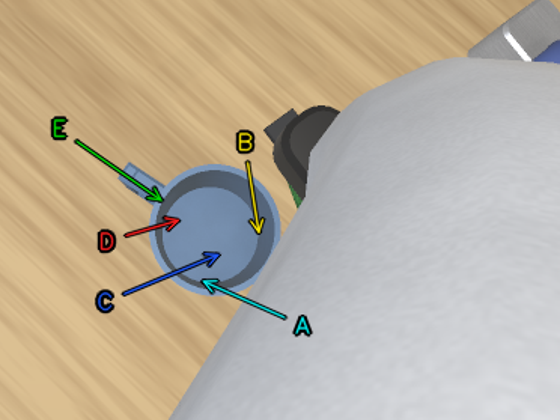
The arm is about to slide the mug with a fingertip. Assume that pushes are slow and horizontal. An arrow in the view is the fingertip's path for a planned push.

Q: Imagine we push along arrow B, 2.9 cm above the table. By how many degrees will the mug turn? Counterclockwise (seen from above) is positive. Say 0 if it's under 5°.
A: -43
